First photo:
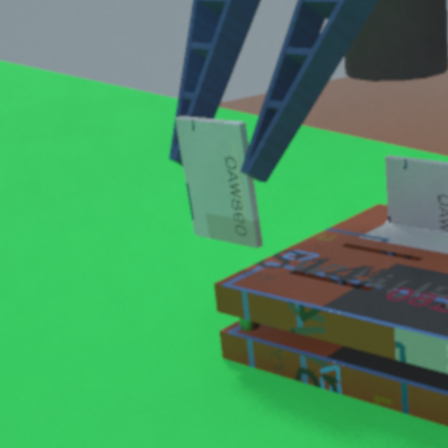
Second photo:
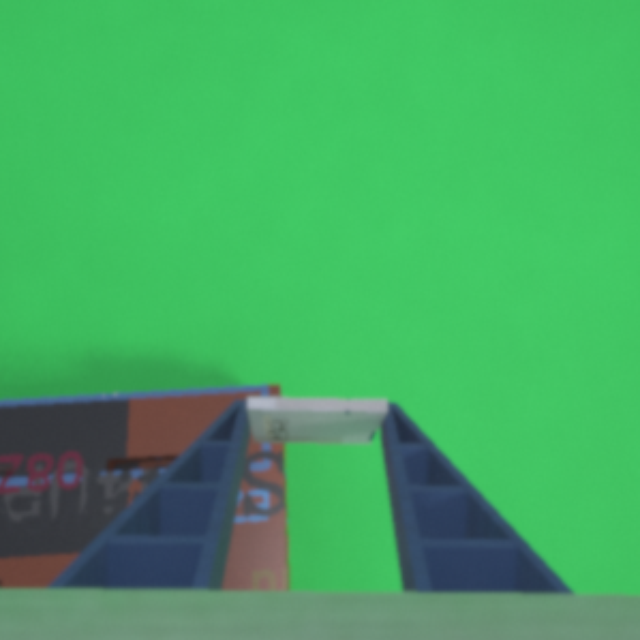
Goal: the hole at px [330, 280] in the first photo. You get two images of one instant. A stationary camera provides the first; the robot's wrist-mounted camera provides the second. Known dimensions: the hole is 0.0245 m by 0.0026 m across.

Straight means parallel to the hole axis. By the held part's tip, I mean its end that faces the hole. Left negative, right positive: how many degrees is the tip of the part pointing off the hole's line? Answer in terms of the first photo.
2°

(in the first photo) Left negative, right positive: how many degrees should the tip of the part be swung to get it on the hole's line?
-2°

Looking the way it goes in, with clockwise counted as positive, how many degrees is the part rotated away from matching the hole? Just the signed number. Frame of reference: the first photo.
+4

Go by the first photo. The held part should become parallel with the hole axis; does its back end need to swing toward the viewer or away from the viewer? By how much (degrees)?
0°

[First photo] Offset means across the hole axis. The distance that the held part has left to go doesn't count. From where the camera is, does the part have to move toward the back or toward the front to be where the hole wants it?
front

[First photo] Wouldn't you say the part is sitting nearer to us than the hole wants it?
No

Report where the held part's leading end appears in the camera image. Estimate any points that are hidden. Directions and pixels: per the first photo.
(228, 240)

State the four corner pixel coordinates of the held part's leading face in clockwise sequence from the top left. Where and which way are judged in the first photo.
(194, 235), (200, 233), (263, 246), (257, 248)

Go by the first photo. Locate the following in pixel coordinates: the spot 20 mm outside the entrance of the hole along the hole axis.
(324, 201)

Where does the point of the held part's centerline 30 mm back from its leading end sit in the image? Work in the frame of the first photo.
(210, 127)

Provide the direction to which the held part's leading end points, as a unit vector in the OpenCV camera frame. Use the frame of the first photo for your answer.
[0.11, 0.94, 0.32]

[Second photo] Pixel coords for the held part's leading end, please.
(312, 438)

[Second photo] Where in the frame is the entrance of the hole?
(165, 461)

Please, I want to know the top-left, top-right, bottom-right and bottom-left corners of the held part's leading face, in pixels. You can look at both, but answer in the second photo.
(254, 432), (370, 434), (370, 444), (254, 442)

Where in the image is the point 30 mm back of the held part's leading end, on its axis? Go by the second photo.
(317, 406)

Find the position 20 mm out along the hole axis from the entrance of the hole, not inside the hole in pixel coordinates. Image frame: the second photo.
(146, 447)

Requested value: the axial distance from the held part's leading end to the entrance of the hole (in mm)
5.9 mm

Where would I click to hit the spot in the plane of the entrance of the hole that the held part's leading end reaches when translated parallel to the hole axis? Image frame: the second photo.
(312, 442)

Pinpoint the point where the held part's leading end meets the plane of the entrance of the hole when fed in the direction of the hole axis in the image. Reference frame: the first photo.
(230, 262)
